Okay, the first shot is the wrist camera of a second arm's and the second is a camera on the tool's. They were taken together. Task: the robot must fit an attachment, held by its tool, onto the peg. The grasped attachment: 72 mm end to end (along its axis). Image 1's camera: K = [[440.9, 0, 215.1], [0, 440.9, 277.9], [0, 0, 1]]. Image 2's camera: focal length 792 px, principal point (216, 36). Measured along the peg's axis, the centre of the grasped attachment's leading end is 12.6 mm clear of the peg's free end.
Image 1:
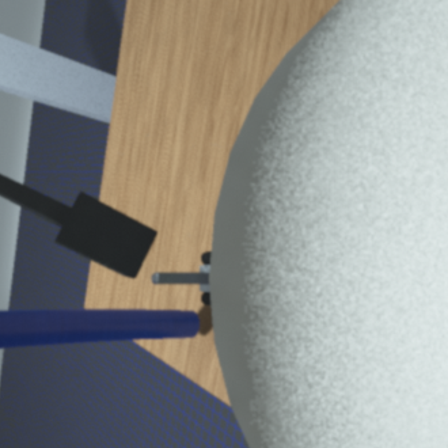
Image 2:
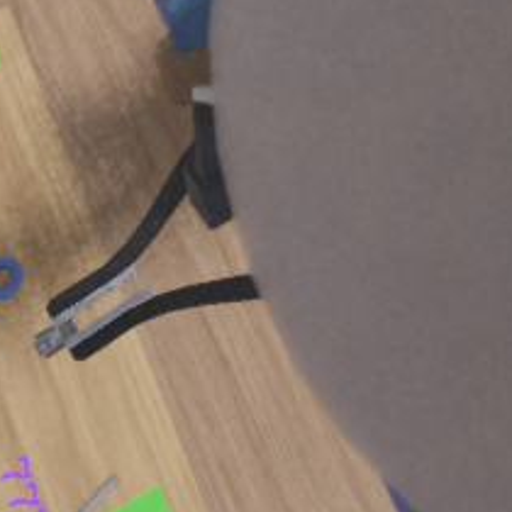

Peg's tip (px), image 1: (152, 278)
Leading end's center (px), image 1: (141, 255)
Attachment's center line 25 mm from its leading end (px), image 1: (25, 198)
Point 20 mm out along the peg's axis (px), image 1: (90, 278)
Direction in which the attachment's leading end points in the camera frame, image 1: [0.84, 0.43, 0.32]
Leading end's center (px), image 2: (224, 201)
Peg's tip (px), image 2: (50, 340)
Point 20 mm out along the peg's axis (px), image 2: (46, 343)
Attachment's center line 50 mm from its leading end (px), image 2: (207, 71)
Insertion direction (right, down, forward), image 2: [-0.16, 0.33, 0.93]
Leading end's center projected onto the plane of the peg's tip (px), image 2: (216, 208)
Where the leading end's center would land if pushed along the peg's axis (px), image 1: (197, 256)
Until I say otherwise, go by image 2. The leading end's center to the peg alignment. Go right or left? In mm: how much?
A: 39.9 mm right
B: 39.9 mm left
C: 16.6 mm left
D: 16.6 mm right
B
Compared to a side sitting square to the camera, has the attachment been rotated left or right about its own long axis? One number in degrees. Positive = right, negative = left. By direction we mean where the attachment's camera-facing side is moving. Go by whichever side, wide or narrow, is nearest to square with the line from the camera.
26
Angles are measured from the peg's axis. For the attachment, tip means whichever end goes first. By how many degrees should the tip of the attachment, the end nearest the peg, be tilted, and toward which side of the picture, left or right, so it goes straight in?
12° to the left
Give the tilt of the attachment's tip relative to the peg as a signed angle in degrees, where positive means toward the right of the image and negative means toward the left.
+12°
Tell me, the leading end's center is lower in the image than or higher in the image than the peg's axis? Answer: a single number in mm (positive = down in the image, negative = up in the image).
-31.9
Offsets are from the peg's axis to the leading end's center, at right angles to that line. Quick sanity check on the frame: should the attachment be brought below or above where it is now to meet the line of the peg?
Below
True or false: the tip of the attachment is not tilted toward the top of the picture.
True
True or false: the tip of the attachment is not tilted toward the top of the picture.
True
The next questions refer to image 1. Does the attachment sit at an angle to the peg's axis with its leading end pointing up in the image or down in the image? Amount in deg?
Down, 26°
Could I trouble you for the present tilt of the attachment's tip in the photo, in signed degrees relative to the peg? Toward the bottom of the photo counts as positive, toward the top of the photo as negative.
+26°
